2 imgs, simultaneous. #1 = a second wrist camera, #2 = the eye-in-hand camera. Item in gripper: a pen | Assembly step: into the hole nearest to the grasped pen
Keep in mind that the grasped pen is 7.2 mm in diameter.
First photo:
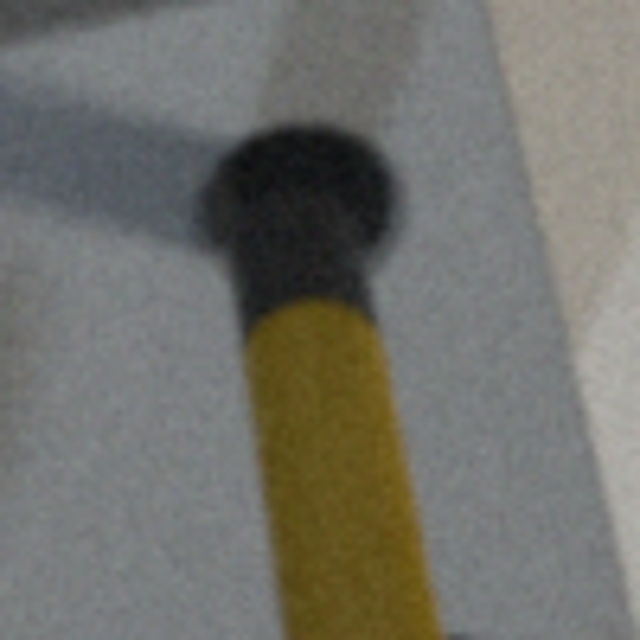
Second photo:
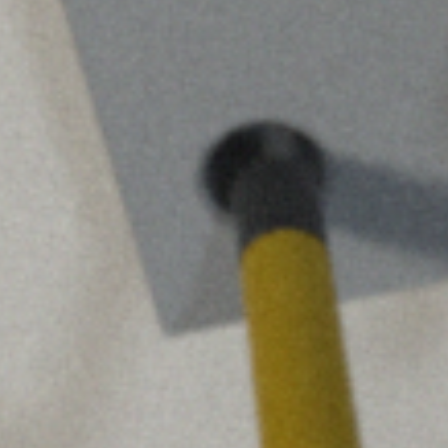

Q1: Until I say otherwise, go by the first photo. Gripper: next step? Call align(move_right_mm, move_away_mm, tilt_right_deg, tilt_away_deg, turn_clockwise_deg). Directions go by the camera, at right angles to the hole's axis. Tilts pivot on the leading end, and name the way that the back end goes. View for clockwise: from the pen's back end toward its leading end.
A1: align(0.7, -0.3, 0, 0, 0)
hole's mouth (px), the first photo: [300, 211]
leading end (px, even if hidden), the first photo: [292, 236]
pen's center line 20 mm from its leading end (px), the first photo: [330, 456]
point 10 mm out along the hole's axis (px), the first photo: [318, 314]
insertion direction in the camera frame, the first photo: [0.06, -0.49, 0.87]
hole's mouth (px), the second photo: [265, 178]
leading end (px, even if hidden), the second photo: [274, 186]
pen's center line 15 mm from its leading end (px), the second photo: [289, 292]
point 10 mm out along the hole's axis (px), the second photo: [274, 246]
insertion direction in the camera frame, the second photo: [0.08, -0.50, 0.86]
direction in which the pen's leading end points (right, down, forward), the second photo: [0.08, -0.50, 0.86]
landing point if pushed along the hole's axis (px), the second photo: [272, 174]
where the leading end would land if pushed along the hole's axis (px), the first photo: [288, 217]
